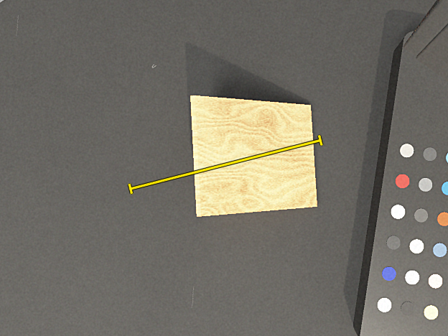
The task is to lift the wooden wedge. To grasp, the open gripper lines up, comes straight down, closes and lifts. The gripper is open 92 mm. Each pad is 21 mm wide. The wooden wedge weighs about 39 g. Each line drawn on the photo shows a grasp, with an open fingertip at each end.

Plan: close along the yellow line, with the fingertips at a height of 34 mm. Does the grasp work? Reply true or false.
false
